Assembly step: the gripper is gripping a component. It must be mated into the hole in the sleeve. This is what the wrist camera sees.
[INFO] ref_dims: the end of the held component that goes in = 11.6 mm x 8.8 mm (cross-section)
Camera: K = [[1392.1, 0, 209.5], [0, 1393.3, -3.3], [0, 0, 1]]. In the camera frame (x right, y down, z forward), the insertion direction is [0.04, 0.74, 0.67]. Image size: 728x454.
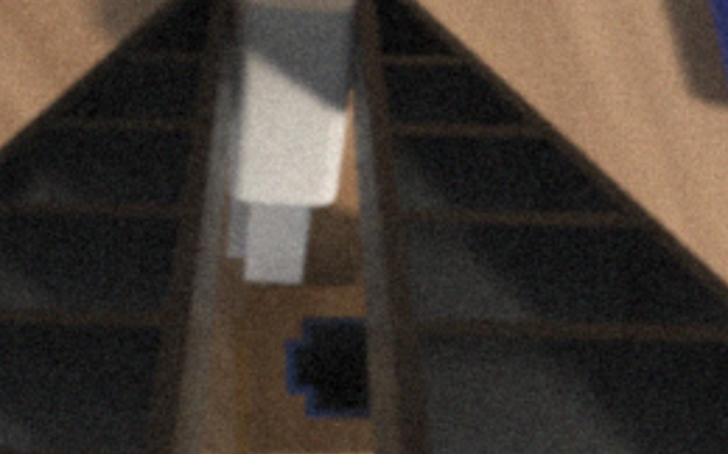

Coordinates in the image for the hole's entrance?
(342, 366)
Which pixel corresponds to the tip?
(273, 244)
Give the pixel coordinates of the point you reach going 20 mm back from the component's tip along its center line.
(284, 130)
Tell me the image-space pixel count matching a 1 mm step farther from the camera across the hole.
7.0
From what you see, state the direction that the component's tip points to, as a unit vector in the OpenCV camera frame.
[-0.03, 0.75, 0.66]
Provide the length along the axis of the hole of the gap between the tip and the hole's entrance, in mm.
13.7
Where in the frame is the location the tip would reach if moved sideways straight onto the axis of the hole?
(344, 299)
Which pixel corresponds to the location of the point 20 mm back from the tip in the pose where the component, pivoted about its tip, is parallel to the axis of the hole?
(271, 131)
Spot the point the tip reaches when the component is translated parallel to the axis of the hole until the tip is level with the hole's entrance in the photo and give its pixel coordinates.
(274, 311)
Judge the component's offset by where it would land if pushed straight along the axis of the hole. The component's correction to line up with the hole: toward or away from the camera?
Toward
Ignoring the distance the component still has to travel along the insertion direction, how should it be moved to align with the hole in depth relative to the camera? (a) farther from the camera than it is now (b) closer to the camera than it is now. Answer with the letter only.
b
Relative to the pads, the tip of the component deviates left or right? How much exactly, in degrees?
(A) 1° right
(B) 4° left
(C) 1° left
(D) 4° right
B
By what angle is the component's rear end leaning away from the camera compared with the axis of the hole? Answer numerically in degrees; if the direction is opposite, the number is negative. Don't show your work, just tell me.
1
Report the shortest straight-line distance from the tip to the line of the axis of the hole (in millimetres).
11.5
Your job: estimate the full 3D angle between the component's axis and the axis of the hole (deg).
4
